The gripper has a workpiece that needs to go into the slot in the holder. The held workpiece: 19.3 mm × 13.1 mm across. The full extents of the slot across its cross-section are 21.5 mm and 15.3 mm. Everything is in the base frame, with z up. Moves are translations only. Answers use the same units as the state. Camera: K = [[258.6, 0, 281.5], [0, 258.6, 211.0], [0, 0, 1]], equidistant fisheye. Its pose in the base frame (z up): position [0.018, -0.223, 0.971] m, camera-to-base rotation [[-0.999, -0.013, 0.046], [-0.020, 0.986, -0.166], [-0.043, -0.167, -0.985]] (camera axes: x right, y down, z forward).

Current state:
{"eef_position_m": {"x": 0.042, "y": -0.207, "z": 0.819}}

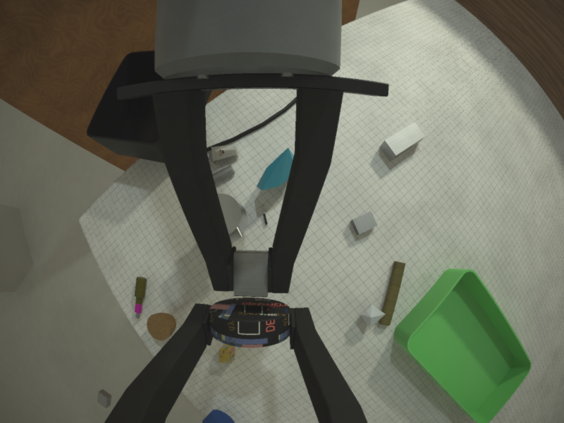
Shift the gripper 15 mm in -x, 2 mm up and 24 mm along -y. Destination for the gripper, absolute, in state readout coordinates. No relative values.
{"x": 0.027, "y": -0.231, "z": 0.821}
